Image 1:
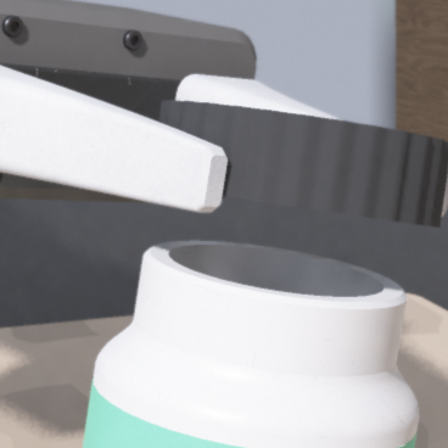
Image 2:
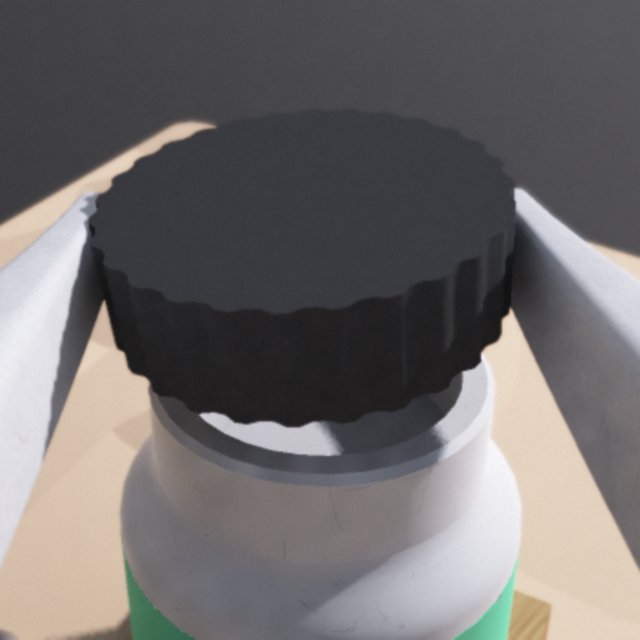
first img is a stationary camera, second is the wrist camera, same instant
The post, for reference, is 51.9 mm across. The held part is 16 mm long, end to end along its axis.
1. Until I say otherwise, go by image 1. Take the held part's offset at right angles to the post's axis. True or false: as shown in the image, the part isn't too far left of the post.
True
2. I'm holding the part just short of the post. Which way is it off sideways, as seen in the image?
Right.
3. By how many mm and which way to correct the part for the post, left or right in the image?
1.5 mm left
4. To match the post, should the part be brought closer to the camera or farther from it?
Closer
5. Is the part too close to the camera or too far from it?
Too far
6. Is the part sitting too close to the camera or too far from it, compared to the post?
Too far
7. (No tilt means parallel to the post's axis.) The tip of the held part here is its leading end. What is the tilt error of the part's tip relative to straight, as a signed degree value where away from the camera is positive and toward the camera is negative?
-8°
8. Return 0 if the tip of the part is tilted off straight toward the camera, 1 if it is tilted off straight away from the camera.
0
